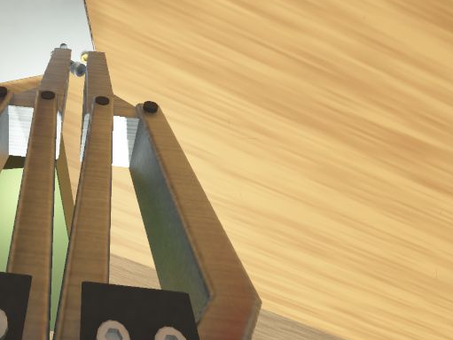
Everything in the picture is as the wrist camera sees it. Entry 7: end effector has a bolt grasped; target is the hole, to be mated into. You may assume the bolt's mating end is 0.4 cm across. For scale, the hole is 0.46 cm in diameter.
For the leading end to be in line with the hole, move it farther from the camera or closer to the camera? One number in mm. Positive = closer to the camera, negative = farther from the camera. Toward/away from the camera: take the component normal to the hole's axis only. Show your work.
Leading end at (53,54), hole at (63,47)
Gap along the axis ≈ 28.1 mm
Pushed straight in, it lands at (58,40)
Its miss has a component of 5.0 px closer to the camera
Scale that way ≈ 1.67 px/mm
Offset = 5.0 / 1.67 = 3.0 mm
Answer: -3.0

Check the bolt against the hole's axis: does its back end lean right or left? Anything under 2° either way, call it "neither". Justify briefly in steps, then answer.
Leading end at (53,54)
20 mm back along its center line: (72,65)
If it were straight, that would be at (49,66)
The difference has a component of 22.2 px right
At about 2.23 px/mm, that's 22.2 / 2.23 = 10.0 mm
Its back end leans asin(10.0 / 20) = 30° that way, so its leading end points left
Answer: right

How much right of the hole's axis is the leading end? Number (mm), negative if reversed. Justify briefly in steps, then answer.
Leading end at (53,54), hole at (63,47)
Gap along the axis ≈ 28.1 mm
Pushed straight in, it lands at (58,40)
Its miss has a component of 7.0 px left
Scale that way ≈ 1.73 px/mm
Offset = 7.0 / 1.73 = 4.0 mm
Answer: -4.0
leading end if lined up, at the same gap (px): (59,61)
